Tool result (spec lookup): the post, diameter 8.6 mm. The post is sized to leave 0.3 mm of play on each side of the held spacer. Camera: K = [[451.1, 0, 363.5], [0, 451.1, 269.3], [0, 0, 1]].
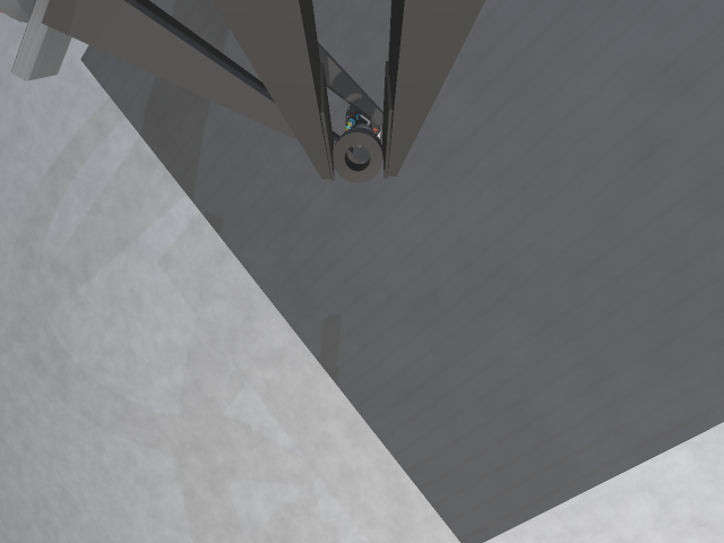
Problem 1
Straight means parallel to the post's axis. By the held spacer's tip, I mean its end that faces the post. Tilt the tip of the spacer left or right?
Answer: Left
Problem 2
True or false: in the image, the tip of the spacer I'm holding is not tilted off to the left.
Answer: True
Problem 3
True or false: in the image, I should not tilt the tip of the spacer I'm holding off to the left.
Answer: False
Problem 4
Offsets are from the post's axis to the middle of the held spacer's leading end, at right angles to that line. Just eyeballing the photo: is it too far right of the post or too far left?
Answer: It's too far left.
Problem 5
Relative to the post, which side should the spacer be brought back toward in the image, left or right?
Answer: Right
